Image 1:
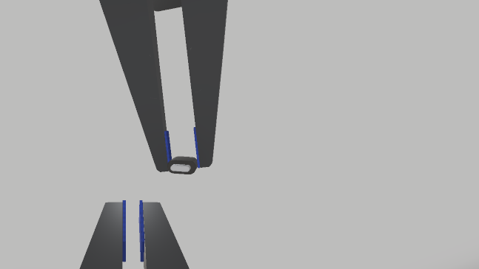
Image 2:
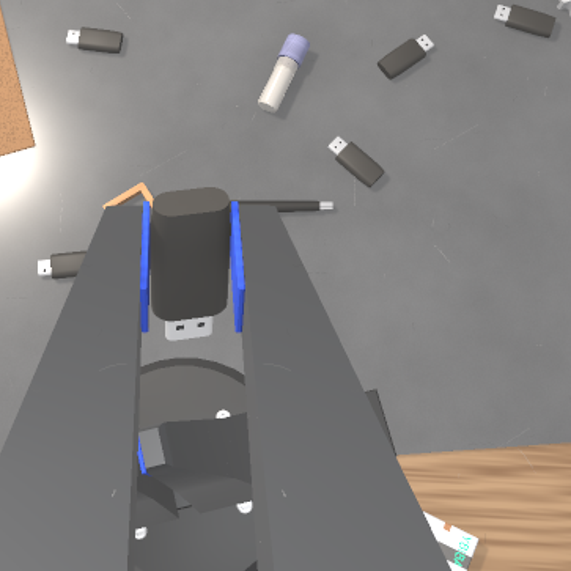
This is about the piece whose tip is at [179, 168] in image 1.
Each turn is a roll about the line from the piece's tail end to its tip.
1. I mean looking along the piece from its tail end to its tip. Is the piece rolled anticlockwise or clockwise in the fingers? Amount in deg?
anticlockwise, 10 deg

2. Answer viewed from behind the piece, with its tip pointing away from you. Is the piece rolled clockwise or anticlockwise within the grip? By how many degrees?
anticlockwise, 10 deg

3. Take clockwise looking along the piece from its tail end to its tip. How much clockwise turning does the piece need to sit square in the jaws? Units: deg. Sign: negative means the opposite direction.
+10

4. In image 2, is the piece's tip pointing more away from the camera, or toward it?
away
